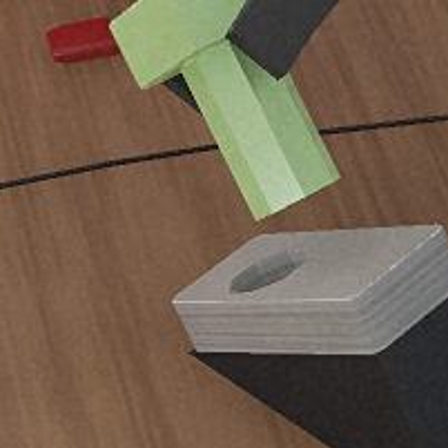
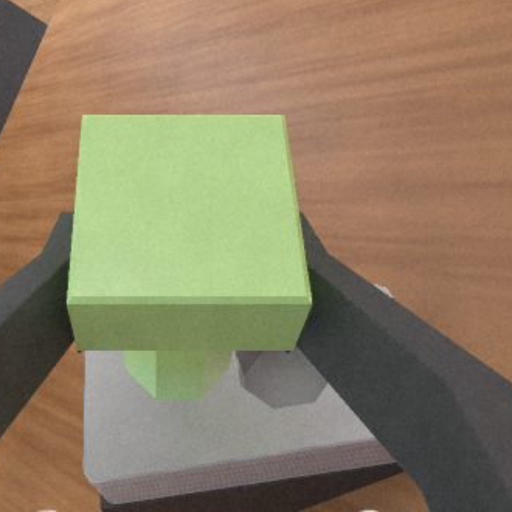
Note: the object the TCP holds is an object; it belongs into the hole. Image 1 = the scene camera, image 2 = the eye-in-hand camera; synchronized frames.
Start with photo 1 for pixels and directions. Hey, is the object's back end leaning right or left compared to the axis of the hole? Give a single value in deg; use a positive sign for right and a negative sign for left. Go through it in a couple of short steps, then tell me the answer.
Tip at (298,199)
50 mm back along its center line: (222,47)
If it were straight, that would be at (228,48)
The difference has a component of 4.2 px left
At about 3.41 px/mm, that's 4.2 / 3.41 = 1.2 mm
Its back end leans asin(1.2 / 50) = 1° that way, so its tip points right
=> -1

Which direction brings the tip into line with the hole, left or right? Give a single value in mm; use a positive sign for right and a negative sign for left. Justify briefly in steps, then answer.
Tip at (298,199), hole at (269,270)
Gap along the axis ≈ 22.3 mm
Pushed straight in, it lands at (328,264)
Its miss has a component of 56.4 px right
Scale that way ≈ 3.23 px/mm
Offset = 56.4 / 3.23 = 17.5 mm
=> -17.5

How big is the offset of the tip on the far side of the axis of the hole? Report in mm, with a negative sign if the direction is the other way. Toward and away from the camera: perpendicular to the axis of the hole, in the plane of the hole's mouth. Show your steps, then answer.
Photo 1: tip at (298,199), hole at (269,270)
Photo 2: tip at (176,347), hole at (284,359)
Let g be the gap along the axis, d the offset away from photo 1's camera, and s the offset to the right in photo 1
s ≈ 17.4 mm
In photo 1 it looks 15.2 mm out along the axis: 0.95 g + 0.3 d = 15.2
In photo 2 it looks -26.6 mm across the axis (right is positive): 0.8 d - 0.59 s = -26.6
Solving: g = 22.4 mm, d = -20.4 mm
=> -20.4

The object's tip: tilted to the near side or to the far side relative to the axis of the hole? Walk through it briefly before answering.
If it were straight, the object would be seen about 74° from end-on
It's seen about 89° from end-on
Its back end leans 89 - 74 = 15° to the far side, so its tip points to the near side
=> near side

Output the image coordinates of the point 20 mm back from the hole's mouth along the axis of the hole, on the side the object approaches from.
(242,214)

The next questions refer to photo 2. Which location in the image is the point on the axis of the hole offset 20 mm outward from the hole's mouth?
(276,324)

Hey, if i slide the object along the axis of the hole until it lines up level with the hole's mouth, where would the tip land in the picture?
(193,384)
